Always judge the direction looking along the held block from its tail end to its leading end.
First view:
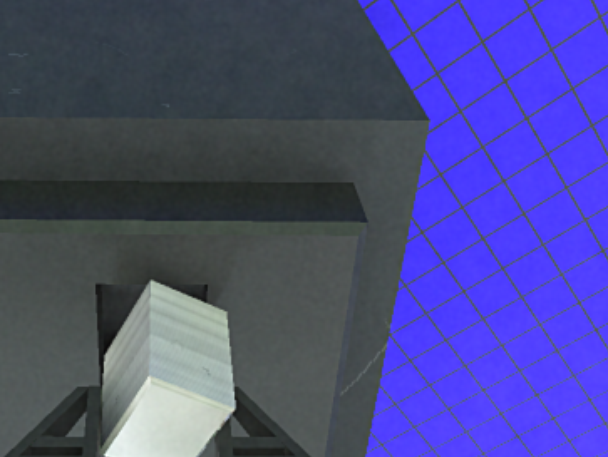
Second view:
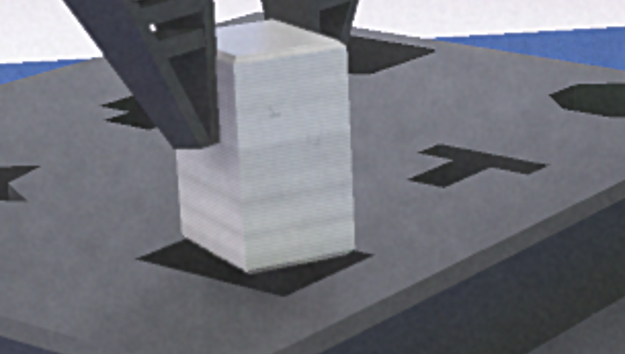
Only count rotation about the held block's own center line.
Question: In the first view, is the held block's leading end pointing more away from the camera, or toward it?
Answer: Away
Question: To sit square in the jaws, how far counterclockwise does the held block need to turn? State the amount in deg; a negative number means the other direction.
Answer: +26.8
